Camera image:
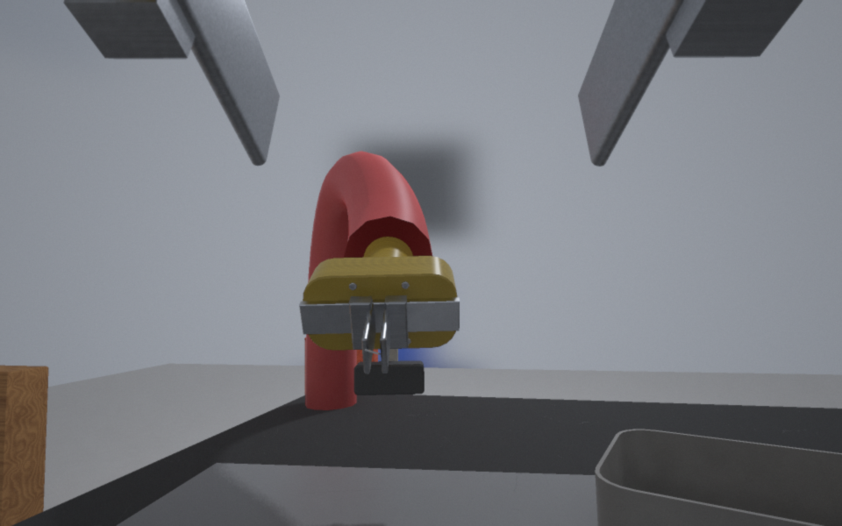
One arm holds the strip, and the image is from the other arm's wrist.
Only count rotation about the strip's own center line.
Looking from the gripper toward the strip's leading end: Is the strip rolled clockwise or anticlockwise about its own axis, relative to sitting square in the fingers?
anticlockwise

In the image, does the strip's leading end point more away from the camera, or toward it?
toward

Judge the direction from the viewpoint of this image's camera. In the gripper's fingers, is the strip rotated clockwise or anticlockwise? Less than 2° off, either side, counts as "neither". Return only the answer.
clockwise
